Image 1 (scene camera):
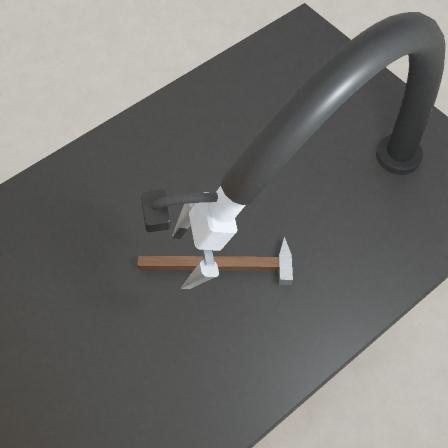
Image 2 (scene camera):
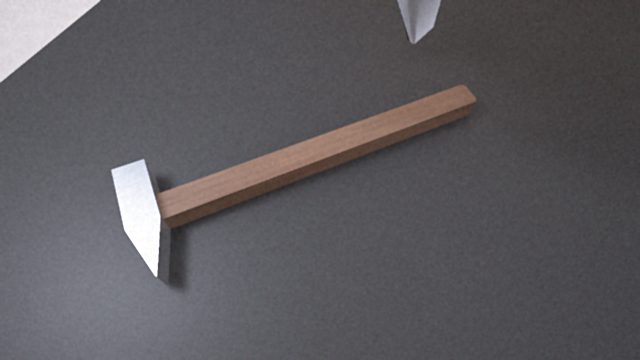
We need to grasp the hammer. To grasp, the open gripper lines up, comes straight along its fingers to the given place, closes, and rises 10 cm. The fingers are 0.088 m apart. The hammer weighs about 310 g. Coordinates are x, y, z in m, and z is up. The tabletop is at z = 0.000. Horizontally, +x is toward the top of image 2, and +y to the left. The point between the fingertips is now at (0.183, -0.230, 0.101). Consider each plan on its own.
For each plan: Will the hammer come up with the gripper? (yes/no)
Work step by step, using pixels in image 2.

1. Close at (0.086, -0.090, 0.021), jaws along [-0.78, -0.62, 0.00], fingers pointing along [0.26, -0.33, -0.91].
Open fingertips: (131, 143) and (190, 233)
Their height above the table: 0.021 m
Way in: clear.
The fingers overlap it by 0.005 m from their tips.
They meet a corner or a slope.
That's too steep for friction to hold.
Answer: no

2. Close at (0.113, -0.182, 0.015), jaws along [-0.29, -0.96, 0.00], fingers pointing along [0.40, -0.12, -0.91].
Open fingertips: (239, 143) and (353, 174)
Their height above the table: 0.015 m
Way in: clear.
The fingers overlap it by 0.006 m from their tips.
They meet a corner or a slope.
That's too steep for friction to hold.
Answer: no

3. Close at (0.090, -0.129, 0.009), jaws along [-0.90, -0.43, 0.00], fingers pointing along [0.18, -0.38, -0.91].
Open fingertips: (202, 142) and (241, 241)
Their height above the table: 0.009 m
Way in: clear.
The fingers overlap it by 0.012 m from their tips.
Width at the pads: 0.019 m
Once gripped, the pads press on it head-on.
Weight: about 310 g
Center of mass: (177, 201)
The pads can hold that.
Answer: yes

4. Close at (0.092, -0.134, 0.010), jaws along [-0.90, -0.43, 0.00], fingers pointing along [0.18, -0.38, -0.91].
Open fingertips: (208, 140) and (248, 238)
Their height above the table: 0.010 m
Way in: clear.
The fingers overlap it by 0.011 m from their tips.
Width at the pads: 0.019 m
Once gripped, the pads press on it head-on.
Weight: about 310 g
Center of mass: (177, 201)
The pads can hold that.
Answer: yes

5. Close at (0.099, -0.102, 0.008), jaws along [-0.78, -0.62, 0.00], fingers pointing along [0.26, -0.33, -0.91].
Open fingertips: (157, 139) and (216, 222)
Their height above the table: 0.008 m
Way in: clear.
The fingers overlap it by 0.013 m from their tips.
Width at the pads: 0.019 m
Once gripped, the pads press on it head-on.
Weight: about 310 g
Center of mass: (177, 201)
The pads can hold that.
Answer: yes
